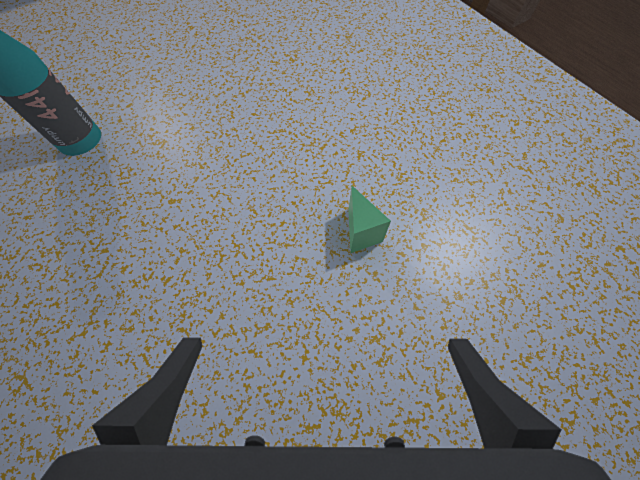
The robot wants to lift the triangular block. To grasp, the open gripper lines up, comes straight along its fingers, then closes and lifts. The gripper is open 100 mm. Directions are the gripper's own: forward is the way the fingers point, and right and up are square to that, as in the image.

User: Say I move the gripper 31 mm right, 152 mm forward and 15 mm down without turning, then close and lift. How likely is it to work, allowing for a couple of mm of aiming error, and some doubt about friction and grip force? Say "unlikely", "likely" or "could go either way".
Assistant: could go either way

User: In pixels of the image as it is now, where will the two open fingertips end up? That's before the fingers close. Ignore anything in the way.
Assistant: [302, 230] and [420, 230]

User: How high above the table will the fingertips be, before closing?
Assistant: 25 mm

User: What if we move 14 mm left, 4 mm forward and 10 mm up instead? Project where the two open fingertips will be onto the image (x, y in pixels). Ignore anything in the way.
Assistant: [167, 315] and [415, 316]

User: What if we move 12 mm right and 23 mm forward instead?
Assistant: [244, 307] and [457, 308]

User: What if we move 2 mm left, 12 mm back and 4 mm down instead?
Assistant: [186, 370] and [451, 372]

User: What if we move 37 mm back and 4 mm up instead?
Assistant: [157, 417] and [494, 420]
